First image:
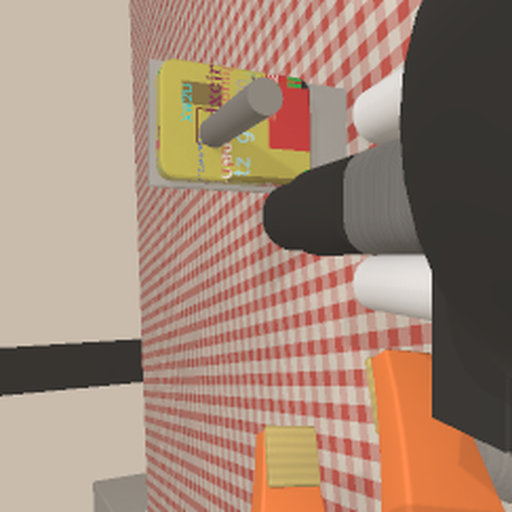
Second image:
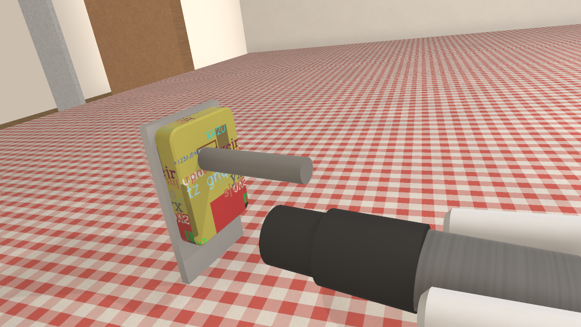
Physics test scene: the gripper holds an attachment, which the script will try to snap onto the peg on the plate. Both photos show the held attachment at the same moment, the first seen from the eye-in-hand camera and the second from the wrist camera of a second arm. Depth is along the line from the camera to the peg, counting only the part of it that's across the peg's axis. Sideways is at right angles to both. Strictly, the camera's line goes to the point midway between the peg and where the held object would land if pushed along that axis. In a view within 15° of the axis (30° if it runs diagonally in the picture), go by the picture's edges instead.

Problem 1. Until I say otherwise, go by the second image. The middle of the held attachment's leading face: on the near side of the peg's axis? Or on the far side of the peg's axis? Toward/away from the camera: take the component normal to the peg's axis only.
near side

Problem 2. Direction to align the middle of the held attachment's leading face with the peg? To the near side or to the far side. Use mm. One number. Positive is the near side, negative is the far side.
-26.0

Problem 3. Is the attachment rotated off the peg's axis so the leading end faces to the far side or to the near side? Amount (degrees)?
0.0°
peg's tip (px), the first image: (265, 96)
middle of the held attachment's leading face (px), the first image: (293, 217)
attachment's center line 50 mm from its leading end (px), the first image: (394, 199)
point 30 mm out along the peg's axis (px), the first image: (311, 63)
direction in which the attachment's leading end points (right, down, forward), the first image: [-0.46, 0.00, 0.89]
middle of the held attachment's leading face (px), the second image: (275, 234)
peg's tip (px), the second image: (306, 170)
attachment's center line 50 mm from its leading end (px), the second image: (454, 275)
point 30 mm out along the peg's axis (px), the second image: (384, 180)
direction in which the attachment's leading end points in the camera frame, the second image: [-0.87, -0.10, 0.49]
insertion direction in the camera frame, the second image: [-0.87, -0.10, 0.49]
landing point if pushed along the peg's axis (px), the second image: (259, 230)
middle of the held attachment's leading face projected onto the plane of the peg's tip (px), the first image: (284, 218)
